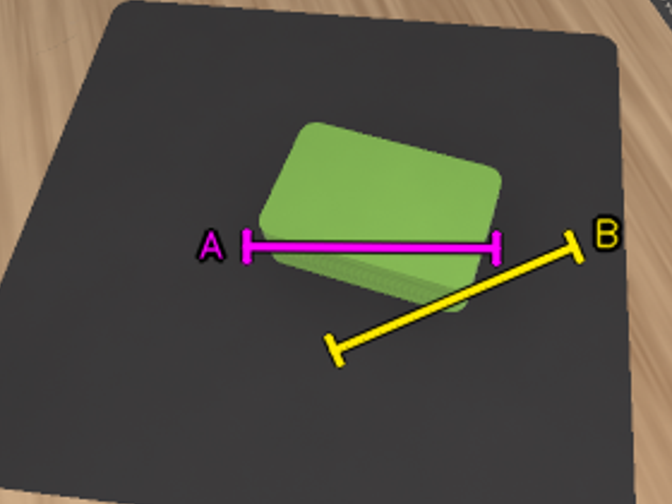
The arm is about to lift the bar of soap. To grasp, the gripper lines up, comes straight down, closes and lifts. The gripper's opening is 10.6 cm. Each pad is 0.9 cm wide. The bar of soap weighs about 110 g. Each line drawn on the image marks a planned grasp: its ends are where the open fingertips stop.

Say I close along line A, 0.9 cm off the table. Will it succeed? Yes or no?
Yes
